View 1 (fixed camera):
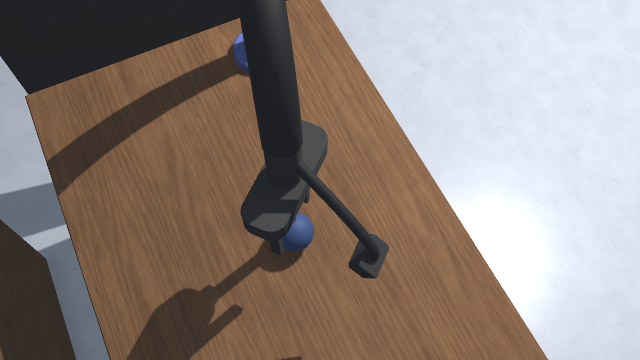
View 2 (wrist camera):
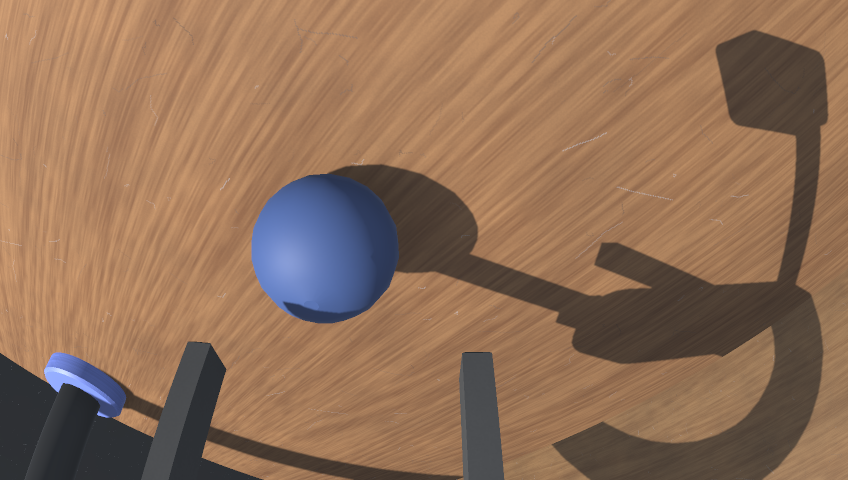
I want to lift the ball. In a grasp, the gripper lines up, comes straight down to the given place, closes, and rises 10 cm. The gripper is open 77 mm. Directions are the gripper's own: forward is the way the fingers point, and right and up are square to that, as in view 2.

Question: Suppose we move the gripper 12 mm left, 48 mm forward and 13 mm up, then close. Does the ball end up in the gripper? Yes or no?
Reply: Yes

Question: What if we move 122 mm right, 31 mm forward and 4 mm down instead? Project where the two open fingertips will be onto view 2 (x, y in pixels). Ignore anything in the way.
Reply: (576, 294) and (737, 286)

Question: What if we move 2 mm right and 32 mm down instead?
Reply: (253, 401) and (459, 410)

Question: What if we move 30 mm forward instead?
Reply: (243, 286) and (456, 289)

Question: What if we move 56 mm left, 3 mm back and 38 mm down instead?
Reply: (138, 398) and (304, 421)
